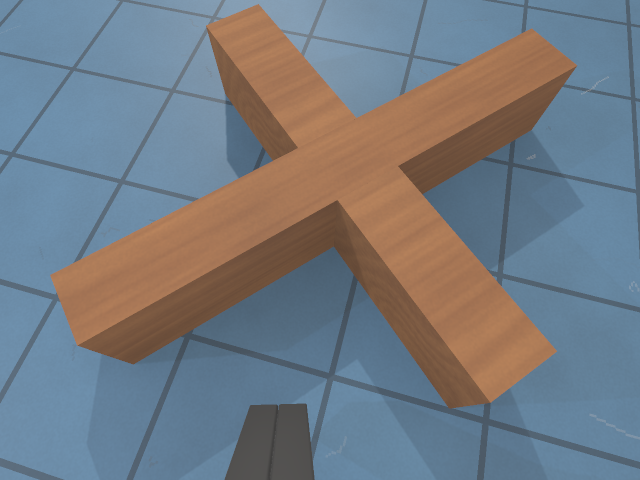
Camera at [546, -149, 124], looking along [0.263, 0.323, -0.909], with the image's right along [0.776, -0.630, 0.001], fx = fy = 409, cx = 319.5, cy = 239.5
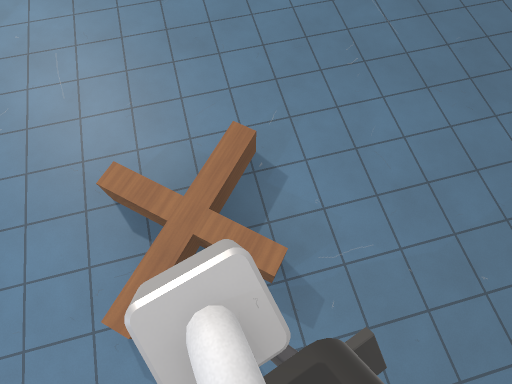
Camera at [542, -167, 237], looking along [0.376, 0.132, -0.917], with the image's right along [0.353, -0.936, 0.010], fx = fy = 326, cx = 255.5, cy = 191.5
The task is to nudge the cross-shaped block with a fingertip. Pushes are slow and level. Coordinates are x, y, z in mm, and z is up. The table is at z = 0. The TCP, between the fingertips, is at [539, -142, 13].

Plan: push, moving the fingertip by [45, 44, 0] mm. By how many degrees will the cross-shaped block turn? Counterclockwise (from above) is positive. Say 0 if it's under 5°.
-12

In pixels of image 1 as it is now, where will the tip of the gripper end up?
[310, 201]
